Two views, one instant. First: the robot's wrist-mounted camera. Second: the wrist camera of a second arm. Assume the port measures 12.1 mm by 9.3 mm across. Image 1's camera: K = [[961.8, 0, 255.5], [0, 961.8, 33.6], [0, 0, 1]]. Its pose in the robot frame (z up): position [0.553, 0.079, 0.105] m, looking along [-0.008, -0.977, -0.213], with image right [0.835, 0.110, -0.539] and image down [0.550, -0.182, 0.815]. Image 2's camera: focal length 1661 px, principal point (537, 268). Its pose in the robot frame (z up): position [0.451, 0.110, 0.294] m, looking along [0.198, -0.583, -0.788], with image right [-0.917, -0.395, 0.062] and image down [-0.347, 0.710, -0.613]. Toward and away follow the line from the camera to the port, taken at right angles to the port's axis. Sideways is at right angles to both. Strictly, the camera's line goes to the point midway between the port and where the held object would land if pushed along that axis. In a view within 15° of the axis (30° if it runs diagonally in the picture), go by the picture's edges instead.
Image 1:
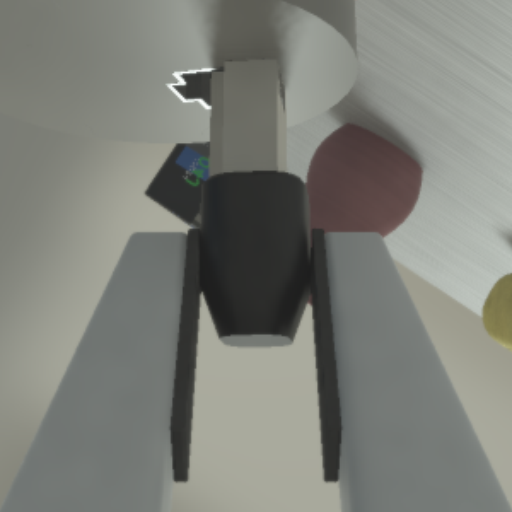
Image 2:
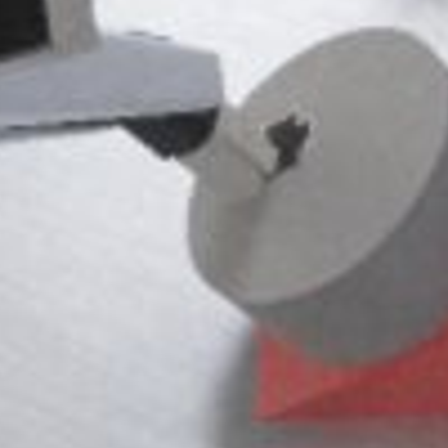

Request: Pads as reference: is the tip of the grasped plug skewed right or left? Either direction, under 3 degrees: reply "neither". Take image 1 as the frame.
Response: neither
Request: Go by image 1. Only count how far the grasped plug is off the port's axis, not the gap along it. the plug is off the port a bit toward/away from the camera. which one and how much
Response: toward, 4.4 mm
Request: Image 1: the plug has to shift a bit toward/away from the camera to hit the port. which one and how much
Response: away, 4.4 mm
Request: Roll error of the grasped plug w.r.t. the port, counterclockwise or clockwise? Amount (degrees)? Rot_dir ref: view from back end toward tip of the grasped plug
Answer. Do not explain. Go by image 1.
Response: Clockwise, 9 degrees
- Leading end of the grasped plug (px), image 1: (256, 76)
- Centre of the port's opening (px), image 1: (218, 88)
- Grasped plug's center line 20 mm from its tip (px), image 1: (256, 228)
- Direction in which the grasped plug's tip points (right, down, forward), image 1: [0.00, -0.90, 0.44]
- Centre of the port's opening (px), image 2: (280, 146)
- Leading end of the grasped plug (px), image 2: (250, 171)
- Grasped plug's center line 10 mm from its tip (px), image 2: (211, 138)
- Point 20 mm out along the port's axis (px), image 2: (201, 76)
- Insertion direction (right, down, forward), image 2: [0.51, 0.49, 0.70]
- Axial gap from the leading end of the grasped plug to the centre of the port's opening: 0.1 mm
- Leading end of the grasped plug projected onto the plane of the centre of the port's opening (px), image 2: (250, 172)
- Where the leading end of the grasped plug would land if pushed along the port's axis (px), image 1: (256, 75)
